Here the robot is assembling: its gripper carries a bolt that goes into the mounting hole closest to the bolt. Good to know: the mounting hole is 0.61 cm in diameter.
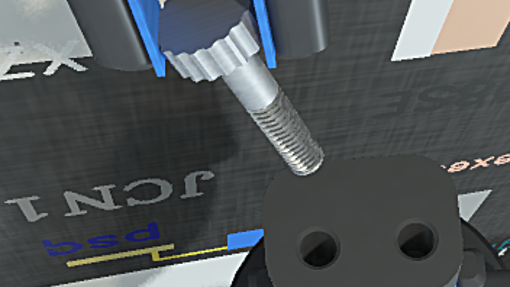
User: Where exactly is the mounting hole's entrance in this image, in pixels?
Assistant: [317, 247]
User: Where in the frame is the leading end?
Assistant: [307, 160]
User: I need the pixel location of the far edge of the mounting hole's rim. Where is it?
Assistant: [313, 230]
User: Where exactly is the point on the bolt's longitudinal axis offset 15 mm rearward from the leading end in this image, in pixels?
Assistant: [251, 82]
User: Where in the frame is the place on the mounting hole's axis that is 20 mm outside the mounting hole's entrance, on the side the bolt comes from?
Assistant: [305, 203]
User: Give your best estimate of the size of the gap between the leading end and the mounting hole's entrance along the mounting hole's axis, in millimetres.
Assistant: 28
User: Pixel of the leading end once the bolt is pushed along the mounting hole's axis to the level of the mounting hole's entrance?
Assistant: [323, 230]
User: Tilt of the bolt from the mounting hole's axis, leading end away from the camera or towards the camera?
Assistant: towards
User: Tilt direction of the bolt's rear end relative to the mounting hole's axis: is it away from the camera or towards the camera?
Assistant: away
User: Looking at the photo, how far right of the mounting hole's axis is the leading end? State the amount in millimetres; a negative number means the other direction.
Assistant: 2
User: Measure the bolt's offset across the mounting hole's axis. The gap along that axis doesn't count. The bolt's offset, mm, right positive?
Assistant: 2 mm
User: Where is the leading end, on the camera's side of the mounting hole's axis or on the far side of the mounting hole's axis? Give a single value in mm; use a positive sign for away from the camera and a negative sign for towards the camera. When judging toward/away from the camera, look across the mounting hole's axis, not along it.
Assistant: 3
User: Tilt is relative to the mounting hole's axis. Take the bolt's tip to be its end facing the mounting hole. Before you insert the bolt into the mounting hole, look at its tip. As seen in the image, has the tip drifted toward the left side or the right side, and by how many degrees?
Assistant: The right side, 16 degrees
